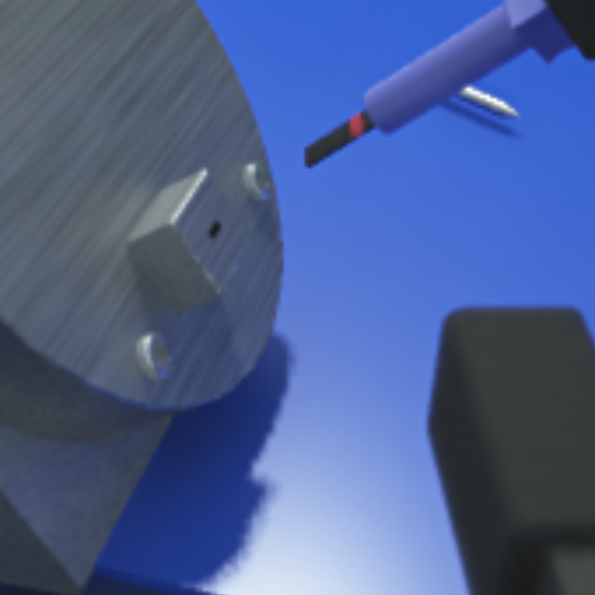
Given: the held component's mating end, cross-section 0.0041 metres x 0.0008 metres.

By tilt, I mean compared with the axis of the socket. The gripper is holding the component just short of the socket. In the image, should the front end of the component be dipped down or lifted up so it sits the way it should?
up
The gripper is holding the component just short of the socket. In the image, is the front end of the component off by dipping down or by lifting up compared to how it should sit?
down
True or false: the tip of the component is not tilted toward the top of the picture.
True
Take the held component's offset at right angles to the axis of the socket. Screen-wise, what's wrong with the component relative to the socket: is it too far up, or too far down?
It's too far up on the screen.
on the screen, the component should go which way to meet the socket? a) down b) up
a
